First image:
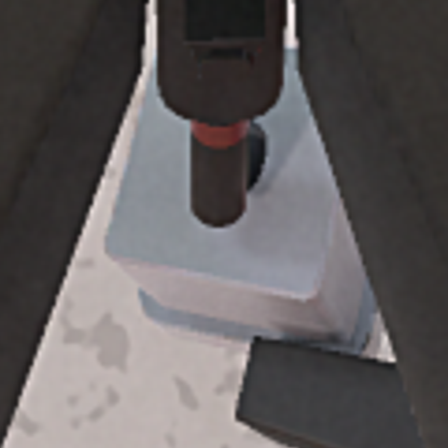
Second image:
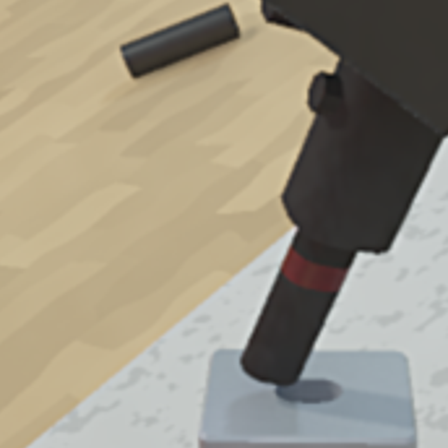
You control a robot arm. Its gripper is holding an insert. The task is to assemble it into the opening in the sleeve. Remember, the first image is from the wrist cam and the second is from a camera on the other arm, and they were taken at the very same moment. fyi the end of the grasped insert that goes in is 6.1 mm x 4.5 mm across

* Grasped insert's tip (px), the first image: (218, 195)
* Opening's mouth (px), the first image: (235, 156)
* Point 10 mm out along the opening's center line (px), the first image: (209, 120)
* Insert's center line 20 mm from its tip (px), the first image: (220, 41)
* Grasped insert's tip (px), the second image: (268, 370)
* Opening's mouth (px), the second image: (308, 390)
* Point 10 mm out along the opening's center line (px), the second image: (310, 293)
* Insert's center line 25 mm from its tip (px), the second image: (371, 143)
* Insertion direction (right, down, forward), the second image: [-0.02, 0.89, 0.46]
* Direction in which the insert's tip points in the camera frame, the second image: [-0.37, 0.76, 0.53]
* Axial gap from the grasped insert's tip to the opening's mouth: 0.0020 m
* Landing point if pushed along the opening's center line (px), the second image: (268, 389)
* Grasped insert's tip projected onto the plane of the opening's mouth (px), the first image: (223, 202)
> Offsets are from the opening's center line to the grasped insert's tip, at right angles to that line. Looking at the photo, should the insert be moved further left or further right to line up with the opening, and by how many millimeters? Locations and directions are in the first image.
Further right, 0.9 mm
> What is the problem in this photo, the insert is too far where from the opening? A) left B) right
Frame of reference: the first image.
A
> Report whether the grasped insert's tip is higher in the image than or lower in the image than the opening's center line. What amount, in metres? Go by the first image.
Lower, 0.0037 m
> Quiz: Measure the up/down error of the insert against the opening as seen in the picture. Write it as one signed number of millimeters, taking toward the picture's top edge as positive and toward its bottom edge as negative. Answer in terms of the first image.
-3.7 mm
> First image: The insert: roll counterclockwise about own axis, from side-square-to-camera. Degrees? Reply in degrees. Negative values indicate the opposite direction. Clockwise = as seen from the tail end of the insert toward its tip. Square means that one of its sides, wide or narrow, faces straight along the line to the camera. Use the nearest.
1
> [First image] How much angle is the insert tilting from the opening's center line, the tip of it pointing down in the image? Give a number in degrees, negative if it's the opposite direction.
18
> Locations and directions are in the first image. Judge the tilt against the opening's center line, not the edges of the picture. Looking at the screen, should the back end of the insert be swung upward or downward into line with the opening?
downward
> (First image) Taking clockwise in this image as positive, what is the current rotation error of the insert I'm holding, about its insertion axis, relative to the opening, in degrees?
-17°
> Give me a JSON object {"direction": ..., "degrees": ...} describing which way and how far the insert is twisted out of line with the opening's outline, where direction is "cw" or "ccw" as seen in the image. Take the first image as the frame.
{"direction": "ccw", "degrees": 17}
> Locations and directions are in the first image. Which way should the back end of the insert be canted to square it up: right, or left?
It should be canted left.
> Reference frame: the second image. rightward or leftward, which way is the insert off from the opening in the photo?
leftward
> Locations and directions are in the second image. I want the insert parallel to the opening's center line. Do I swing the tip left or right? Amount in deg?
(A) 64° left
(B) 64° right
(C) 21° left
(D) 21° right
D
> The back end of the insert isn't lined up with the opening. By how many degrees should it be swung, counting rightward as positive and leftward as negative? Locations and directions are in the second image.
-21°
